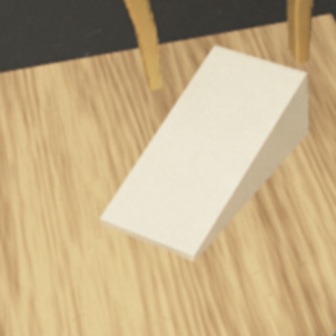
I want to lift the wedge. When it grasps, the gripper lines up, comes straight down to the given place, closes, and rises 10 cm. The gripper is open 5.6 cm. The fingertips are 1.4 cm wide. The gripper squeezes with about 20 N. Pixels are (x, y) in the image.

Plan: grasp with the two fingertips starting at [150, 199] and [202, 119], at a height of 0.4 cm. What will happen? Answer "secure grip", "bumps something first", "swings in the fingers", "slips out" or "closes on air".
bumps something first
